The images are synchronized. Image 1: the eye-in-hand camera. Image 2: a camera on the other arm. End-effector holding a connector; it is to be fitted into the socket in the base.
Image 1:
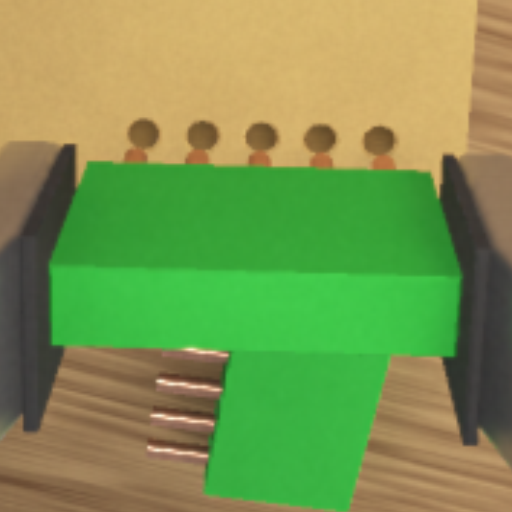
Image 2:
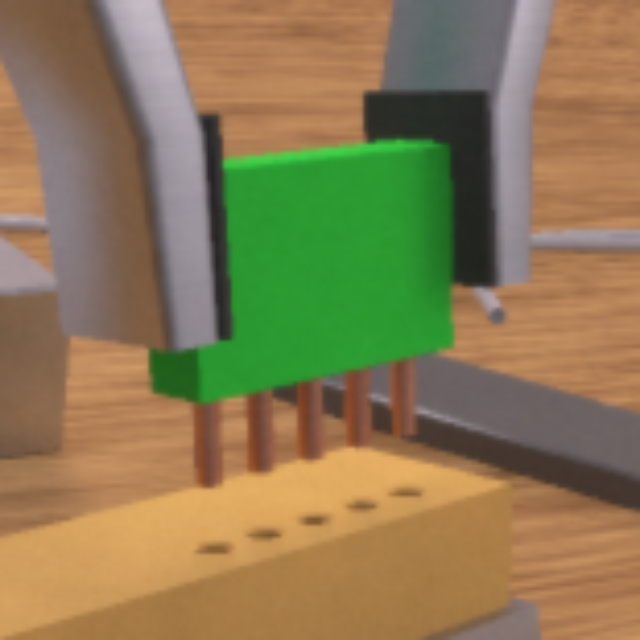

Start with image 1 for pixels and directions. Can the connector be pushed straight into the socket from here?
Yes. It's lined up and straight, so guide it straight in.
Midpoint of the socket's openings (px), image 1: (261, 138)
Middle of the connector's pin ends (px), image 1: (259, 162)
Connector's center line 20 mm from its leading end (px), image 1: (256, 234)
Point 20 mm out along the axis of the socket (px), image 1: (258, 204)
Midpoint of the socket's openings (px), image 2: (313, 518)
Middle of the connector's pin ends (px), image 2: (311, 457)
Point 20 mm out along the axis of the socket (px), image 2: (309, 358)
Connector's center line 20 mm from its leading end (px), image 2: (307, 295)
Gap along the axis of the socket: 7.7 mm
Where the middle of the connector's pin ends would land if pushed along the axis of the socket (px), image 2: (312, 518)
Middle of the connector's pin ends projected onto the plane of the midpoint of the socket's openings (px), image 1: (260, 138)
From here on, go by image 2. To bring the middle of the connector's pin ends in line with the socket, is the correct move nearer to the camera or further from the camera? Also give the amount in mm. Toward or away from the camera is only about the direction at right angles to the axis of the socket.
0.1 mm further
